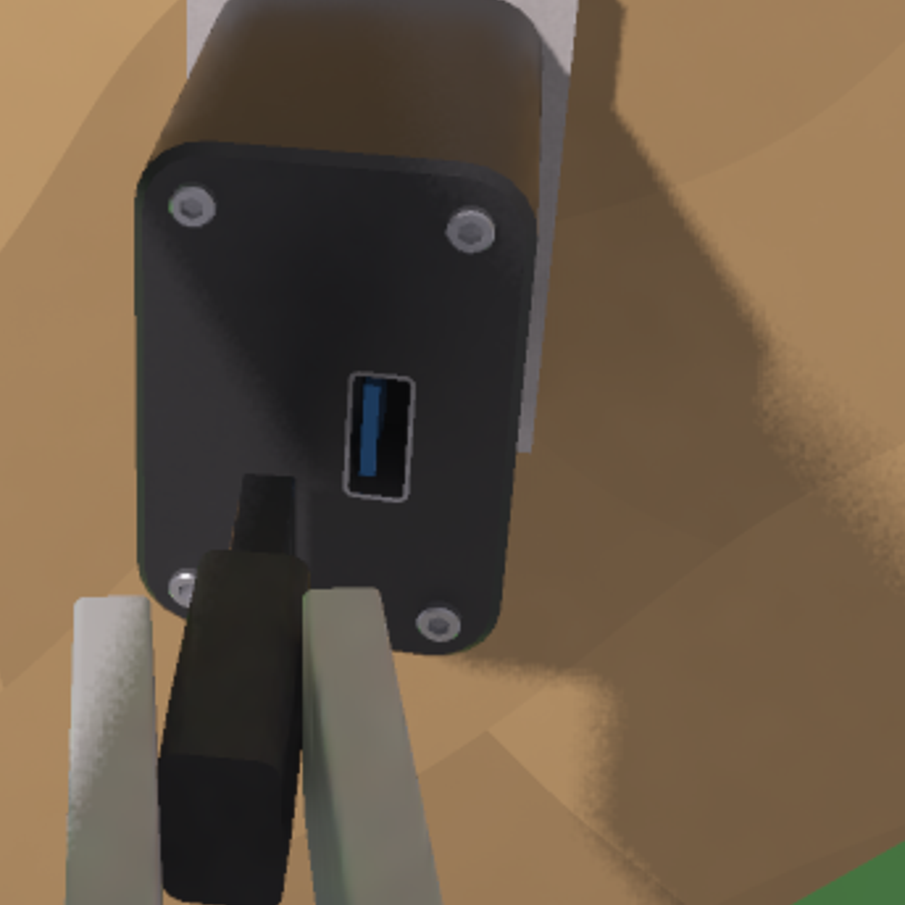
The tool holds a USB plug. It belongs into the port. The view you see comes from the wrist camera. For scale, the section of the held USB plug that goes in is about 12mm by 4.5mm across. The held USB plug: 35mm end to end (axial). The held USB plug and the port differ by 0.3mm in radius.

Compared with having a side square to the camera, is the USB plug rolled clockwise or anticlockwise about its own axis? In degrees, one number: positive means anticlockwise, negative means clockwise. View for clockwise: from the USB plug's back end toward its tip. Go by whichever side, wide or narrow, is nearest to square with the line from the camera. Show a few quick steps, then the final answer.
Across its tip, its midline runs from (244, 528) to (296, 532)
Square to the camera, that would run from (244, 525) to (295, 535)
So it's rolled about 8° anticlockwise
Answer: 8
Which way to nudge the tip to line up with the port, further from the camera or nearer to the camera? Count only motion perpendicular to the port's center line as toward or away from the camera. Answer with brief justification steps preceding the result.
Tip at (270, 530), port at (378, 437)
Gap along the axis ≈ 8.4 mm
Pushed straight in, it lands at (283, 475)
Its miss has a component of 57.9 px further from the camera
Scale that way ≈ 9.17 px/mm
Offset = 57.9 / 9.17 = 6.3 mm
Answer: Nearer
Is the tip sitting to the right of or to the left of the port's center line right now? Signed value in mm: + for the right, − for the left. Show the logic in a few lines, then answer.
Tip at (270, 530), port at (378, 437)
Gap along the axis ≈ 8.4 mm
Pushed straight in, it lands at (283, 475)
Its miss has a component of 86.2 px to the left
Scale that way ≈ 11.21 px/mm
Offset = 86.2 / 11.21 = 7.7 mm
Answer: -7.7
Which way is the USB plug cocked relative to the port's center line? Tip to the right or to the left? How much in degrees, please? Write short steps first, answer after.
Tip at (270, 530)
30 mm back along its center line: (229, 780)
If it were straight, that would be at (211, 777)
The difference has a component of 18.0 px to the right
At about 13.87 px/mm, that's 18.0 / 13.87 = 1.3 mm
Its back end leans asin(1.3 / 30) = 2° that way, so its tip points to the left
Answer: 2° left
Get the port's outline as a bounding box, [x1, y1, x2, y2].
[347, 374, 411, 498]
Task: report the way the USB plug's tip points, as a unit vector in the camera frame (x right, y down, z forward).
[0.18, -0.43, 0.89]
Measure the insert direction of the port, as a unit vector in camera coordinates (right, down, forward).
[0.22, -0.42, 0.88]
